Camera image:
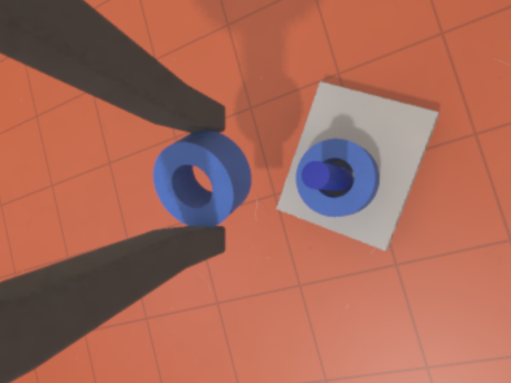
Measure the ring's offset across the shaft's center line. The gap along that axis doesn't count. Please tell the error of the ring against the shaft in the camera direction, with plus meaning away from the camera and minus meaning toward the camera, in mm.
+33 mm

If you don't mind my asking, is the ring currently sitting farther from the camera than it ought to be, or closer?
farther

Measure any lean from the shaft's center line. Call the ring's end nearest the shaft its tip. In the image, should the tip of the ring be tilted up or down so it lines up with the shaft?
down

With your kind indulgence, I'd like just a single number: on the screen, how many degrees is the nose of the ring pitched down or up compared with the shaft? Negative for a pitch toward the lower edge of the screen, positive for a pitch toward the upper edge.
+24°
